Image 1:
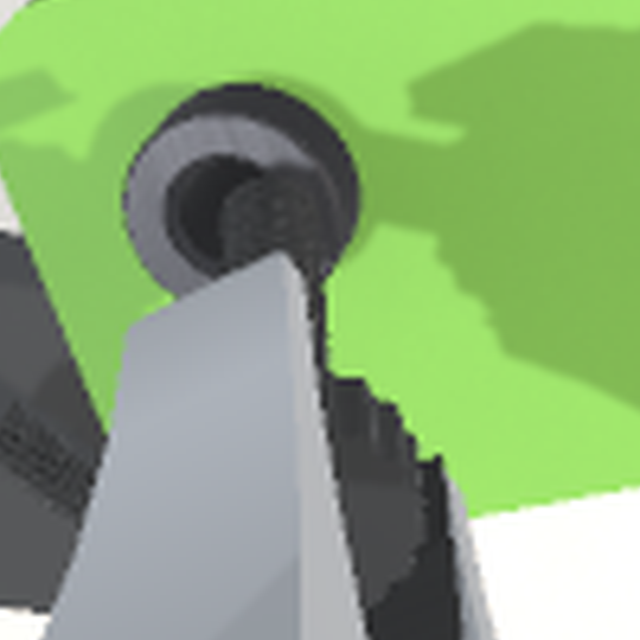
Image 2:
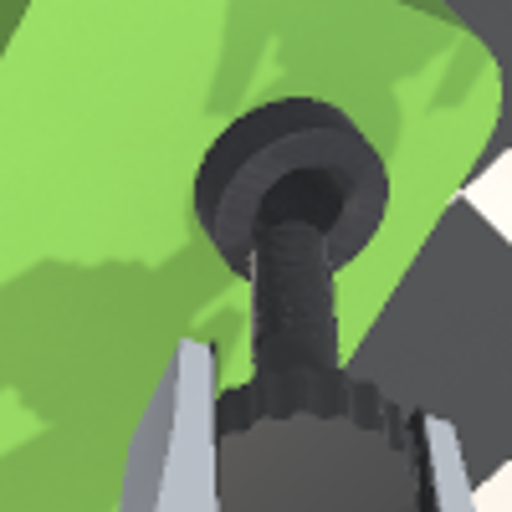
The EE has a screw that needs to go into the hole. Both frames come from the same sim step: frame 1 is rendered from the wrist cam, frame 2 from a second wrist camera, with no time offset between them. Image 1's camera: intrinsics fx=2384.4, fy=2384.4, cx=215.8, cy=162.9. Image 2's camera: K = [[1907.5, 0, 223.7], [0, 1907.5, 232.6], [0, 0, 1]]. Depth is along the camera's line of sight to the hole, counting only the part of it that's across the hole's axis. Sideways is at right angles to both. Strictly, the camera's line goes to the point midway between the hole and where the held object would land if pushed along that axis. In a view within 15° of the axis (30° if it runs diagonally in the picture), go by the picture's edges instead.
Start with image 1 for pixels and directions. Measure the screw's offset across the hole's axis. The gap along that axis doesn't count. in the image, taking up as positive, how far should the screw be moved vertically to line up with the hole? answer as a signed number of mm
-1.4 mm

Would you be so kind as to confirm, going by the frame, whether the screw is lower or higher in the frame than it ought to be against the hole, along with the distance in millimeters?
Higher, 1.4 mm
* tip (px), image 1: (269, 215)
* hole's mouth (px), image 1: (230, 219)
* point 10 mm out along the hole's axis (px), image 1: (193, 271)
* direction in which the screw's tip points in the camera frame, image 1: [0.00, -0.57, 0.82]
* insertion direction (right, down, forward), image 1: [0.28, -0.37, 0.88]
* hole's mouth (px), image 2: (304, 212)
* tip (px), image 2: (290, 253)
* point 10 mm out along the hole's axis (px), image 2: (346, 269)
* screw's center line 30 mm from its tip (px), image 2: (301, 461)
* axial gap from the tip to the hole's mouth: 0.0014 m
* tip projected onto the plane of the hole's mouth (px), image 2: (285, 245)
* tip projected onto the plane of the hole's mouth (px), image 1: (274, 208)

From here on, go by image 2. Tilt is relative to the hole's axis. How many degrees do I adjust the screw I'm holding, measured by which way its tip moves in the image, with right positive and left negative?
-18°

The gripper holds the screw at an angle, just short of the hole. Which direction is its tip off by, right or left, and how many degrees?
Right, 18 degrees
